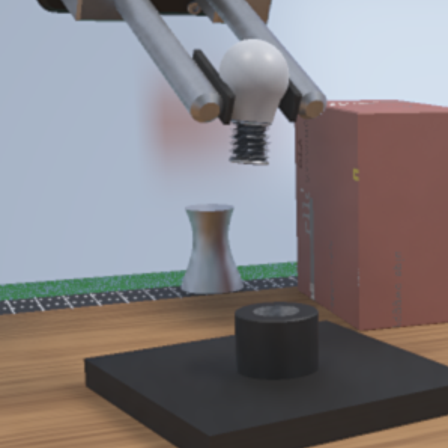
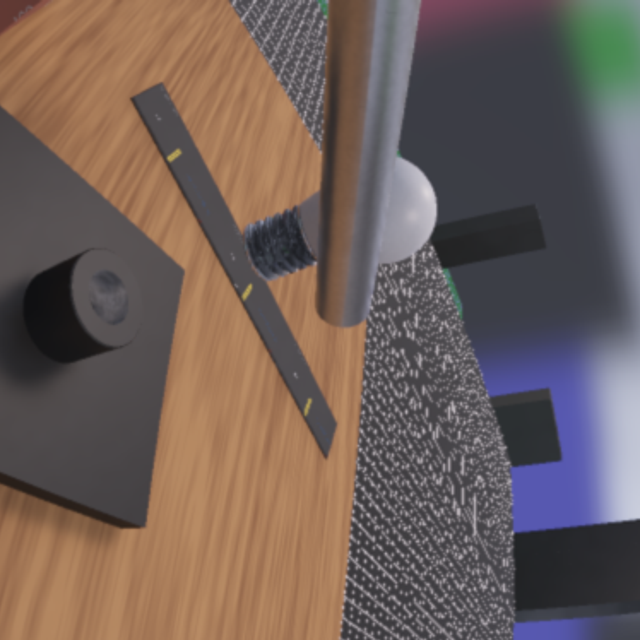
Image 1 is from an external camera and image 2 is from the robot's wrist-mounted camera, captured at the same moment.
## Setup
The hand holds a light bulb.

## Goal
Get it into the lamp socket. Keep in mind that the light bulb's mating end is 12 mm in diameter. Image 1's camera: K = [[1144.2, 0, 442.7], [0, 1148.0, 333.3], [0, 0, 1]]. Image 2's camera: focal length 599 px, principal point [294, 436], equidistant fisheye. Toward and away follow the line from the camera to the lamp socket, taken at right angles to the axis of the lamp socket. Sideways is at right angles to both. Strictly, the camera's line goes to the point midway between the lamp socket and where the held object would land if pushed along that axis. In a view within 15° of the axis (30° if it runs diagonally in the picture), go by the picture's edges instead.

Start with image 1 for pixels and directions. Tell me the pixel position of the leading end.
[248, 163]
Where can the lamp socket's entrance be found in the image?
[276, 310]
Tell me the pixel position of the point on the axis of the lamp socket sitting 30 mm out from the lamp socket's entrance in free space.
[273, 209]
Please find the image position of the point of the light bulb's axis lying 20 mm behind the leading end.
[253, 92]
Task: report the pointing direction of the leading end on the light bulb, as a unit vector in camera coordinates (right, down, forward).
[-0.09, 0.98, 0.19]
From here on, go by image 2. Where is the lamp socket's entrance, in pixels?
[109, 296]
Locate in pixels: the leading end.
[257, 253]
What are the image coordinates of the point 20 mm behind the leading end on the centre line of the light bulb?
[355, 217]
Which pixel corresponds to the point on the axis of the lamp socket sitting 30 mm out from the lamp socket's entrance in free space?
[213, 259]
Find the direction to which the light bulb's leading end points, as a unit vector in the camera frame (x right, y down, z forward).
[-0.89, 0.22, 0.41]
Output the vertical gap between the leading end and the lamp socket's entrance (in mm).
43.4
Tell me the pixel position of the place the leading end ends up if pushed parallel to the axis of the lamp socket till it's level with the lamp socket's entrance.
[93, 309]
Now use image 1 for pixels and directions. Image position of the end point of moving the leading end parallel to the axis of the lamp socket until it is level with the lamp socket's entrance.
[253, 311]
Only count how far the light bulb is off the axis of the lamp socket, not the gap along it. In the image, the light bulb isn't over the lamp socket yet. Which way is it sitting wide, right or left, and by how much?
Left, 6.7 mm
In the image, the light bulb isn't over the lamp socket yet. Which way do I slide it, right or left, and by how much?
Right, 6.7 mm
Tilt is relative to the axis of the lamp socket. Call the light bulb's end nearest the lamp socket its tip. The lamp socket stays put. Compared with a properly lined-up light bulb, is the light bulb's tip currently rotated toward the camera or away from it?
The tip is rotated 2.4° toward the camera.
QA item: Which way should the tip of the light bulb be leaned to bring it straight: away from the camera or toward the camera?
The tip should be leaned 2.4° away from the camera.
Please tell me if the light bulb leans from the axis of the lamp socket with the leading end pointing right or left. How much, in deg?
5.0° left
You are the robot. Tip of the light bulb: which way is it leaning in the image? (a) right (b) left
b
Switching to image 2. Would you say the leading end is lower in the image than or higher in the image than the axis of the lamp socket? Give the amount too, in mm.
1.5 mm lower
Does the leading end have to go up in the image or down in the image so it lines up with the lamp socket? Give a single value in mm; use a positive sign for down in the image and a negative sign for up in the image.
-1.5
